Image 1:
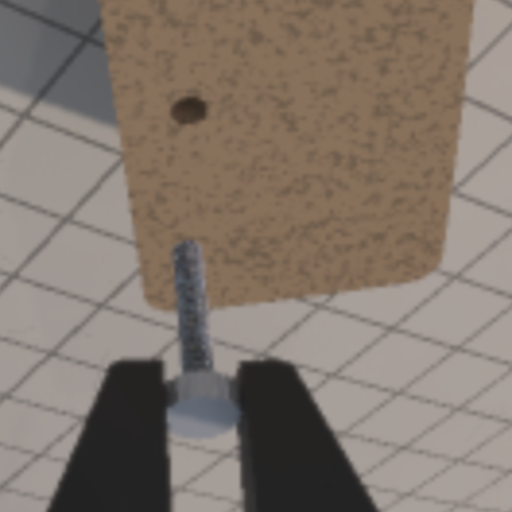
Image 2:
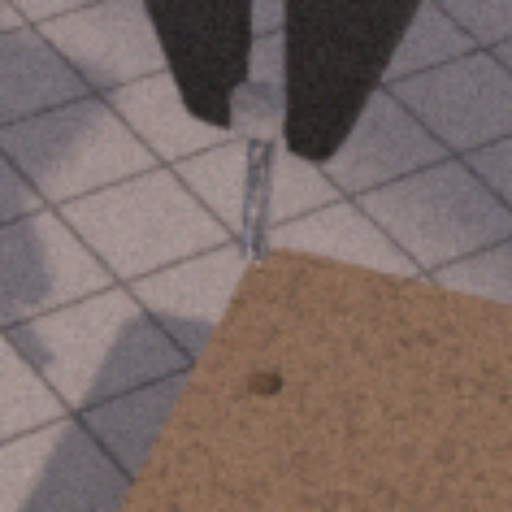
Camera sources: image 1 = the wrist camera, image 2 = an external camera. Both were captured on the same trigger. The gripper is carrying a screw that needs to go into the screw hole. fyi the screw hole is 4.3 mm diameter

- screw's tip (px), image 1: (187, 249)
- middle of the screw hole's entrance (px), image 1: (189, 110)
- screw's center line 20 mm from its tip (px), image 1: (201, 413)
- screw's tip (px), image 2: (254, 256)
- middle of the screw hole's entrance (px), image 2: (263, 383)
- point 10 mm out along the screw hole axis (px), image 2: (269, 315)
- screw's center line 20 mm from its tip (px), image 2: (264, 102)
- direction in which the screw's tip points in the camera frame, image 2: [-0.09, 0.81, 0.57]
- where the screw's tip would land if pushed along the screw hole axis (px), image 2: (244, 383)
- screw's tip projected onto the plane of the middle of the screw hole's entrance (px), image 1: (171, 117)
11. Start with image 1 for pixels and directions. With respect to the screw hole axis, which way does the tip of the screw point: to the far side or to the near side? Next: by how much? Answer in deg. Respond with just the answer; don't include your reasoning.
far side, 3°
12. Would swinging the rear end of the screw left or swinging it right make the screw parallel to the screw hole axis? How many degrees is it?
right, 1°
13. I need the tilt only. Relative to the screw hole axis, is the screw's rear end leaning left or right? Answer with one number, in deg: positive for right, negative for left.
-1
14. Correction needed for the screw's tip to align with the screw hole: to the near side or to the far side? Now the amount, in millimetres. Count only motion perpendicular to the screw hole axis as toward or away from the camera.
near side, 1 mm
